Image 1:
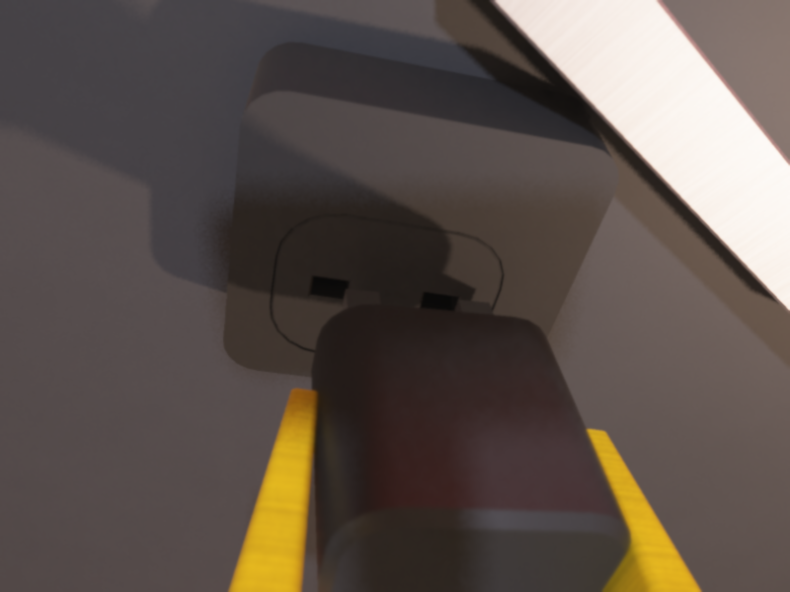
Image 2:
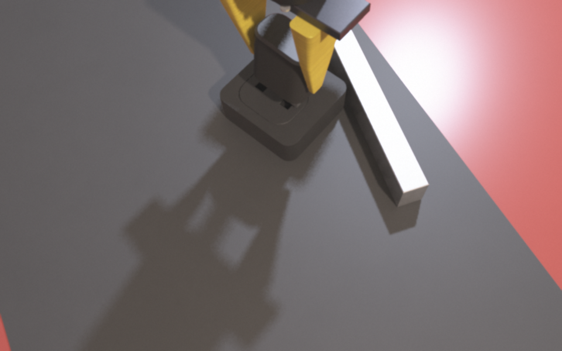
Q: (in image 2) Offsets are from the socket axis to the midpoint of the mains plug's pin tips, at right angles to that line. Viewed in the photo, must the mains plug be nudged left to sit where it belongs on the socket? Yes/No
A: Yes
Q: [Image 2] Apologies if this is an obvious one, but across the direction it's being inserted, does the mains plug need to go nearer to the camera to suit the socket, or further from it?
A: further
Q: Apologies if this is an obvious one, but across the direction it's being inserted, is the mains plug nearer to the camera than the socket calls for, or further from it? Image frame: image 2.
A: nearer
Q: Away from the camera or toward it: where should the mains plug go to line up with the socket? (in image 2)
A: Away from it
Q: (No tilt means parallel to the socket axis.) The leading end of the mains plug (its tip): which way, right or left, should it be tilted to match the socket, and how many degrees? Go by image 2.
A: Right, 5°
